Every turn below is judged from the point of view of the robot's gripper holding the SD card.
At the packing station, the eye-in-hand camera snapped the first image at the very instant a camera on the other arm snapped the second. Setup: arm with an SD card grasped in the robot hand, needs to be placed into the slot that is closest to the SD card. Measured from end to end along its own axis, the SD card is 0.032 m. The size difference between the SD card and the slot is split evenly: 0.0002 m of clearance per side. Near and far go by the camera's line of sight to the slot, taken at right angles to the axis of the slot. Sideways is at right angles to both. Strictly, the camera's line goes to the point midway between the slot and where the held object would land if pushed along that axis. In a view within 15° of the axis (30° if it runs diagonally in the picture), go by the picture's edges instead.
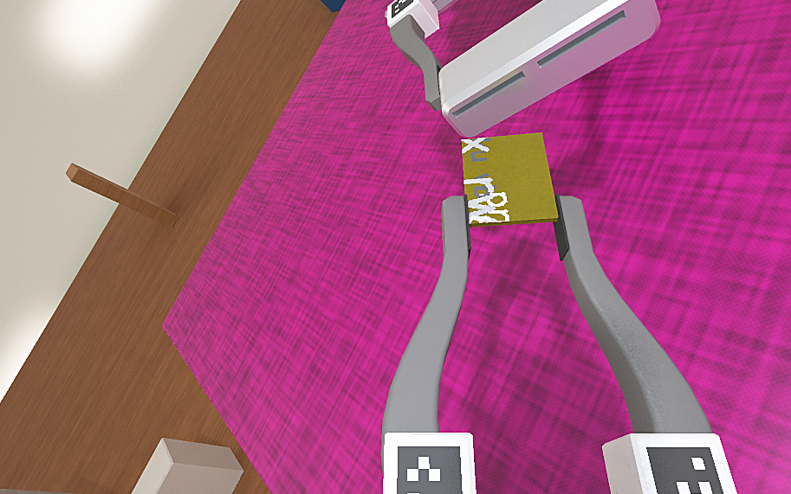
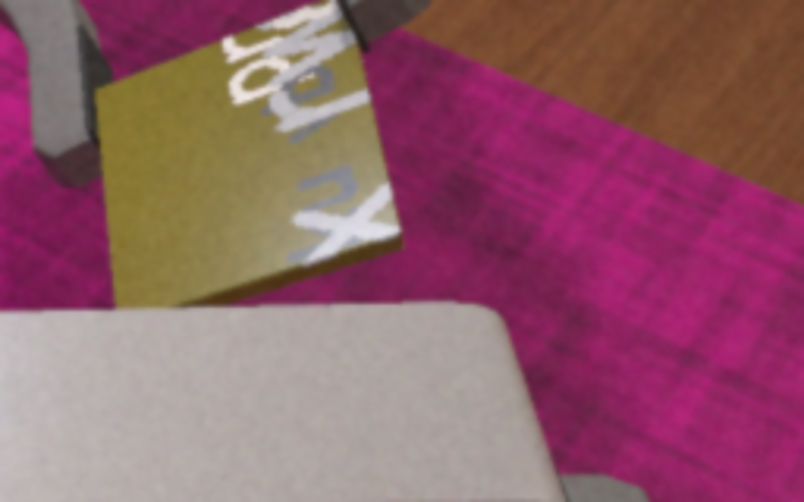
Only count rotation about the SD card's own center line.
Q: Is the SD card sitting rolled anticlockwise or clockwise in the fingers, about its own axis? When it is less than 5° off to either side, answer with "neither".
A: anticlockwise

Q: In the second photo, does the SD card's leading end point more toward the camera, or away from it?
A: toward

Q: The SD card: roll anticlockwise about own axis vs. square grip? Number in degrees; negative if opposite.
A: 8
